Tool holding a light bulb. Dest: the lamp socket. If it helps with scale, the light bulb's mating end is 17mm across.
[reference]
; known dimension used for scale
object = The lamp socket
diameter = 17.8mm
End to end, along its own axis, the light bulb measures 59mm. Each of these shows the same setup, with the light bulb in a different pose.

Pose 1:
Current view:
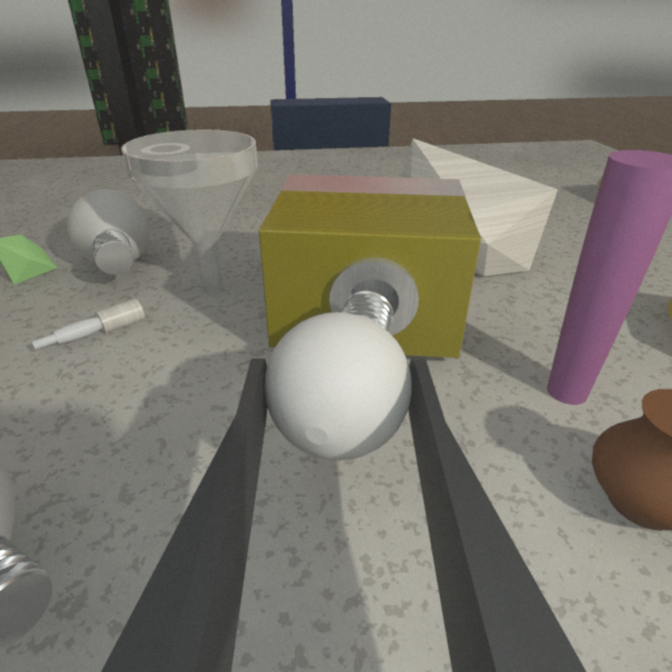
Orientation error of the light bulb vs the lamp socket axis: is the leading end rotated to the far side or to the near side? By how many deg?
0°
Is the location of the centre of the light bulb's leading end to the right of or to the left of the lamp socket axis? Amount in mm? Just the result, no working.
1.4 mm left
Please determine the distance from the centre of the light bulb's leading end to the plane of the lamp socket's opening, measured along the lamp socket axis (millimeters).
10.9

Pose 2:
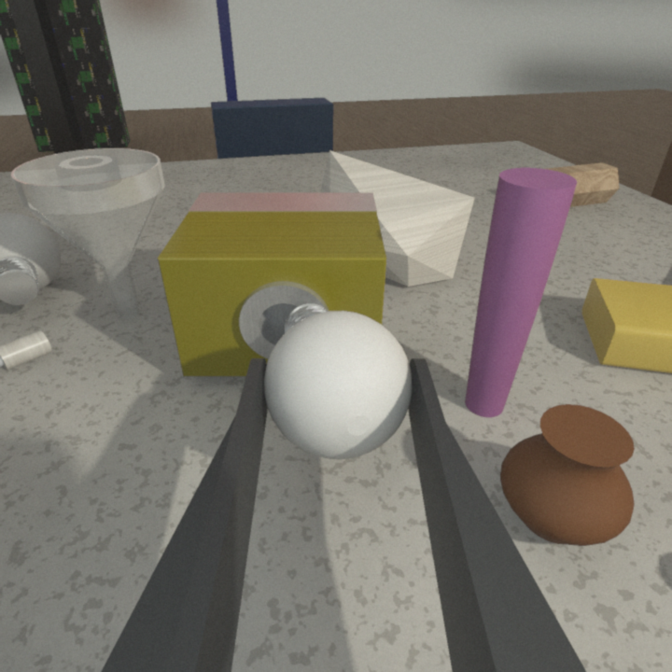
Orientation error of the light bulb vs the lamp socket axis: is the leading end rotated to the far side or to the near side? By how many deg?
11° to the far side
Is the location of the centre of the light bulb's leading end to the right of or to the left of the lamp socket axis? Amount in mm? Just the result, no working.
7.9 mm right
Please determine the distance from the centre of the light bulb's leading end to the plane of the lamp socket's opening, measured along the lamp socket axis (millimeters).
2.3

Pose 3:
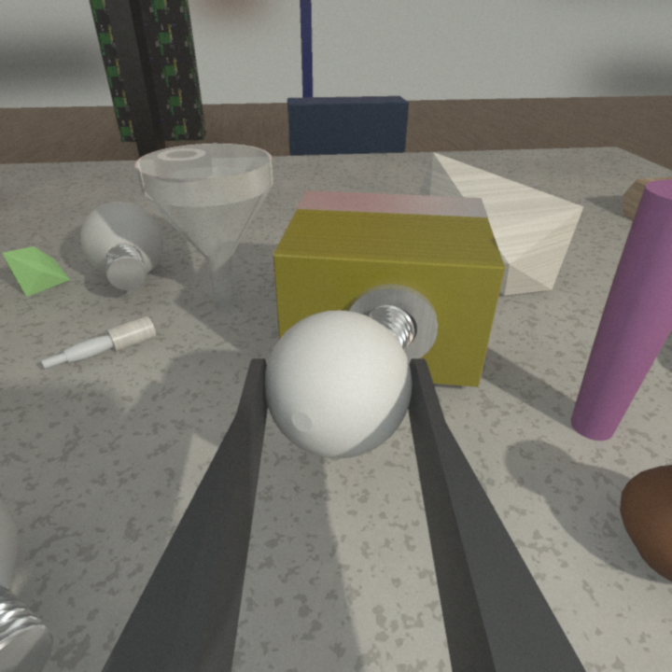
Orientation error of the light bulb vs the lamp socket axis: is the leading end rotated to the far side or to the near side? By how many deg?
8° to the far side
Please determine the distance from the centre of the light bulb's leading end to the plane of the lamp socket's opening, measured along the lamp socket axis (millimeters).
2.9

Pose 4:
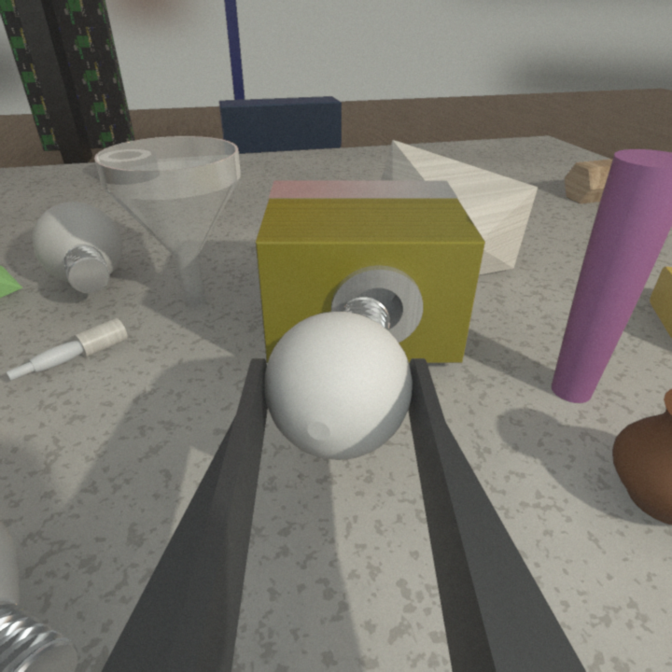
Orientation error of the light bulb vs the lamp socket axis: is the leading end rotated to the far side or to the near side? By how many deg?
7° to the far side
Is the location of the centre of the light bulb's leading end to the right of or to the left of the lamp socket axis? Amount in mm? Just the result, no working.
4.1 mm left
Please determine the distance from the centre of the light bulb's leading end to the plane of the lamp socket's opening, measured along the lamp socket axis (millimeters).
4.4

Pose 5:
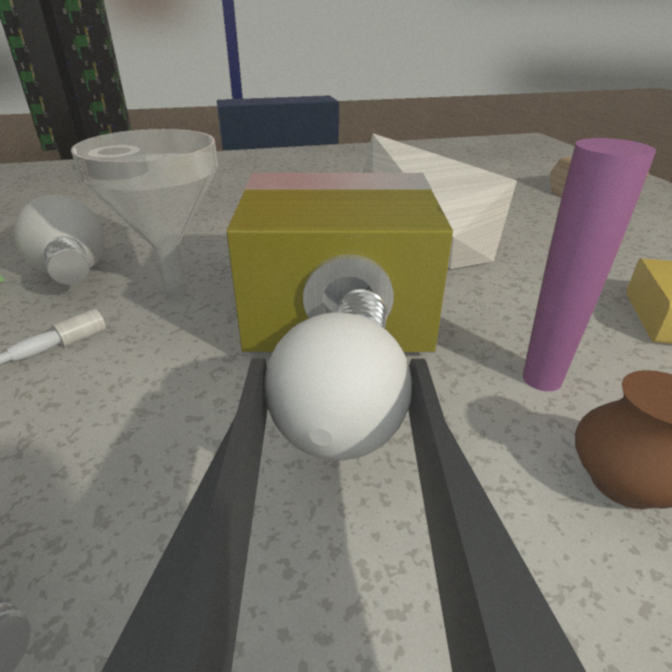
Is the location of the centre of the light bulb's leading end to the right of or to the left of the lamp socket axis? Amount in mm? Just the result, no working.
4.6 mm right
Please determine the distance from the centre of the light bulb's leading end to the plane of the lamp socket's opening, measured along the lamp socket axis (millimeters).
7.8

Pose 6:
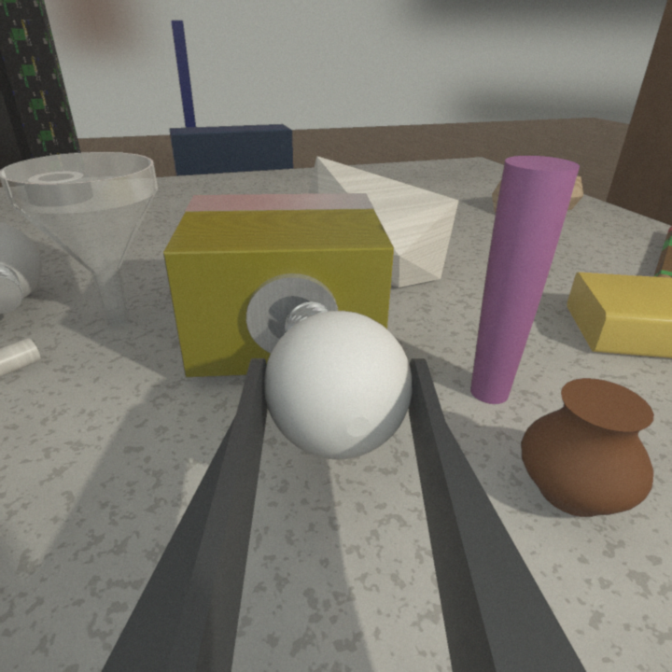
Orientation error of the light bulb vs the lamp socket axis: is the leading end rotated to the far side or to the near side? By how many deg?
5° to the far side
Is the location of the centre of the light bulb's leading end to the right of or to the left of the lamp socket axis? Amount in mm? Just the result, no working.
5.3 mm right
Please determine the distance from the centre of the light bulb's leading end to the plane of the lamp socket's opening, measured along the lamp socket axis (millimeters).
2.7

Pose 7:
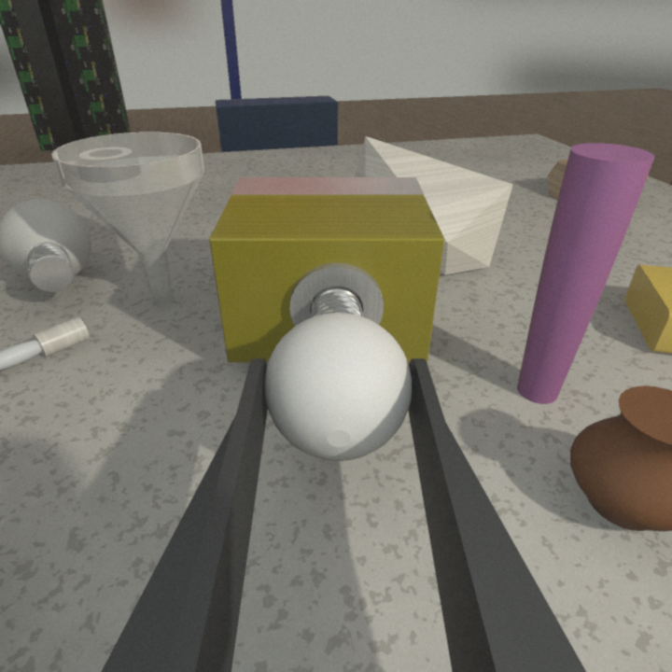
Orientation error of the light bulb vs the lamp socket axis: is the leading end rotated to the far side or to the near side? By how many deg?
0°
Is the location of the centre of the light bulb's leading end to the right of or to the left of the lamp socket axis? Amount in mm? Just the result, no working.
0.0 mm
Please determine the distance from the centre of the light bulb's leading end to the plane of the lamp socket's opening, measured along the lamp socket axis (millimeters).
0.1

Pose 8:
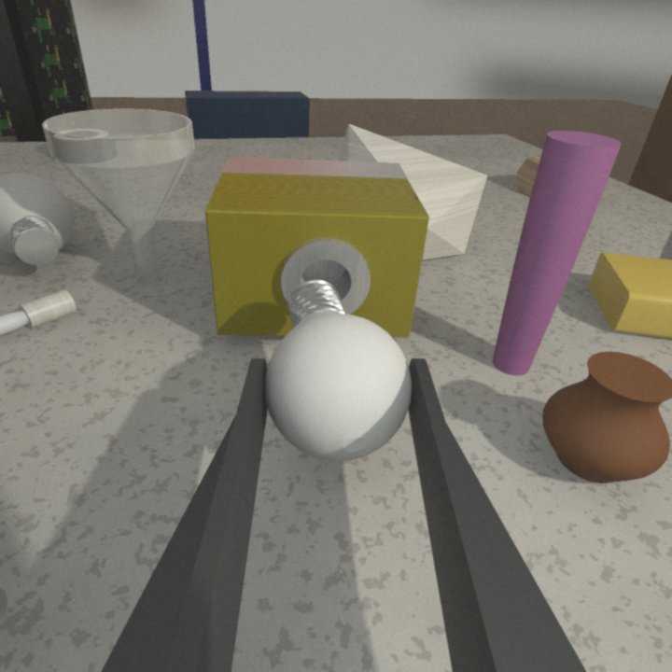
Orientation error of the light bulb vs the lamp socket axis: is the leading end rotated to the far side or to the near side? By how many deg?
7° to the near side
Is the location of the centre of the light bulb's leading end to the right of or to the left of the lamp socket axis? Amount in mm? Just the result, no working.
4.6 mm left
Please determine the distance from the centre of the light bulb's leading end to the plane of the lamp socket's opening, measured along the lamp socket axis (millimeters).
12.6
